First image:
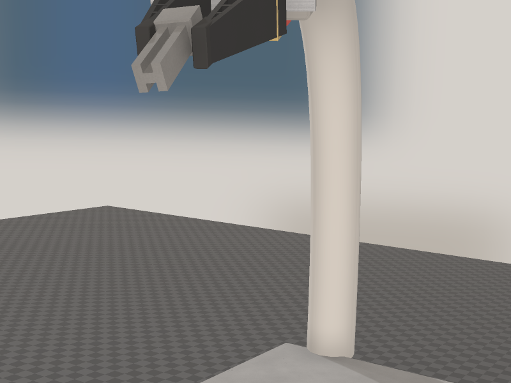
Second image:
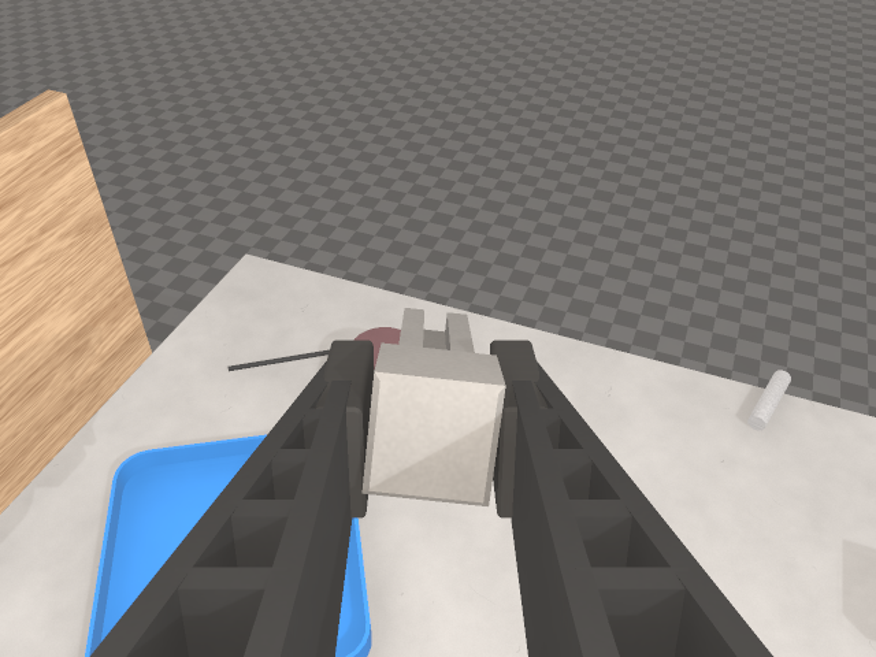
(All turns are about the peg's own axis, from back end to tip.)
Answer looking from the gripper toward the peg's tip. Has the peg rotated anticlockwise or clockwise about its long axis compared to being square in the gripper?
clockwise
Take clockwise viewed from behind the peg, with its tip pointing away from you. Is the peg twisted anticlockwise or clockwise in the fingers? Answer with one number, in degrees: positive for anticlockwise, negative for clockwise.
-6.4
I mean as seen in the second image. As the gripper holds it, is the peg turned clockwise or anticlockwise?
clockwise
